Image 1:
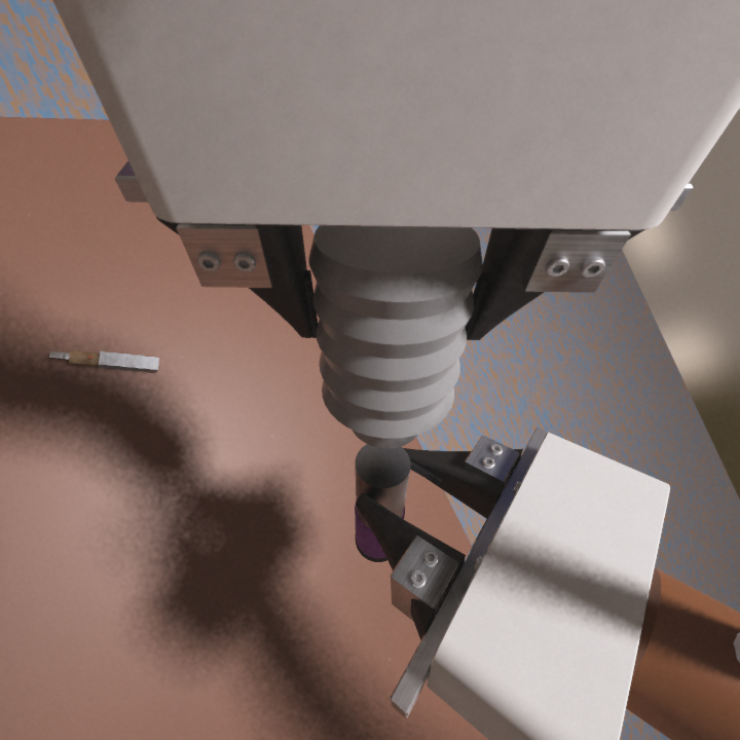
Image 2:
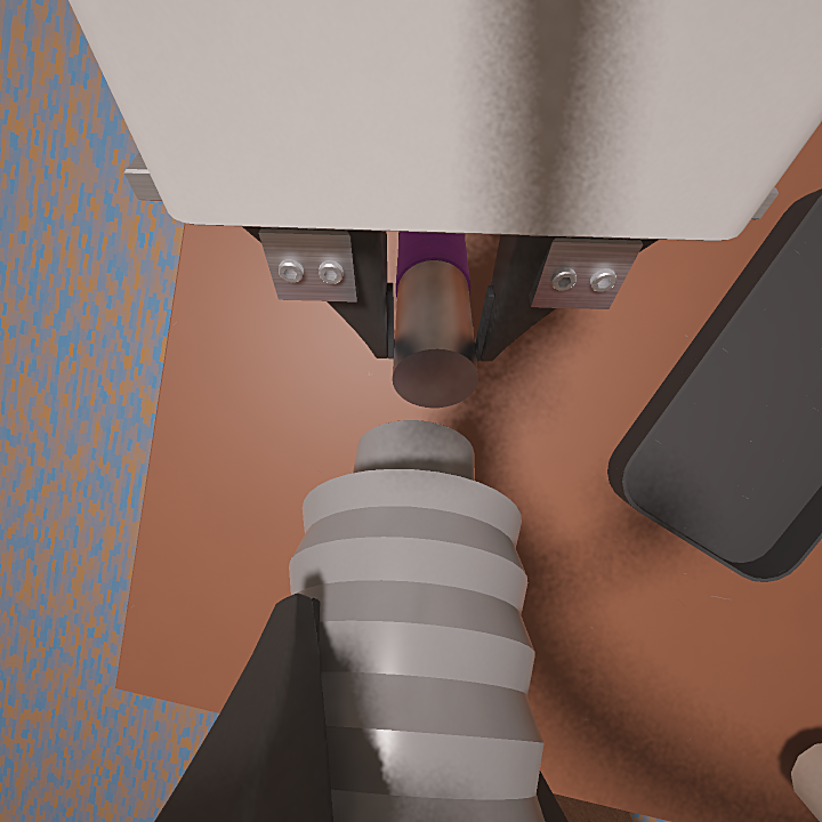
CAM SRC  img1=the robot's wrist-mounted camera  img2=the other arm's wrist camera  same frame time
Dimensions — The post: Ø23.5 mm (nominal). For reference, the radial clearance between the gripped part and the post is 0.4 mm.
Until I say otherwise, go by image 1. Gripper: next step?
Swing the gripped part's tail end 3° towards the camera, pivoting on its leading end. Shift the gripped part 6 mm towards the camera. Then push it straight on.
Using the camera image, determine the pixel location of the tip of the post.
(382, 462)
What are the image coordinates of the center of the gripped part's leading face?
(385, 419)
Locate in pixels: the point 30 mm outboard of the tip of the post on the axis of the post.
(385, 418)
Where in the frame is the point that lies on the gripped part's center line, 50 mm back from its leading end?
(392, 311)
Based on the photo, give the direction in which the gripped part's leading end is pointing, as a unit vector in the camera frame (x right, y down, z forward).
[-0.01, 0.75, 0.66]
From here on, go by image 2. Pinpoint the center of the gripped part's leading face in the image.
(415, 453)
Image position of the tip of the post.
(435, 380)
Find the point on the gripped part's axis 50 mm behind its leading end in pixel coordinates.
(400, 695)
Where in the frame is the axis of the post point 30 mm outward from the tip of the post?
(437, 476)
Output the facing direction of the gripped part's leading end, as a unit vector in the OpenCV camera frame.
[0.06, -0.80, 0.60]
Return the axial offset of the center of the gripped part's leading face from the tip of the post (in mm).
22 mm
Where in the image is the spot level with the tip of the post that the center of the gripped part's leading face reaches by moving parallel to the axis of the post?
(416, 387)
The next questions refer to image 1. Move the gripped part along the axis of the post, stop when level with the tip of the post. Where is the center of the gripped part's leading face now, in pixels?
(383, 451)
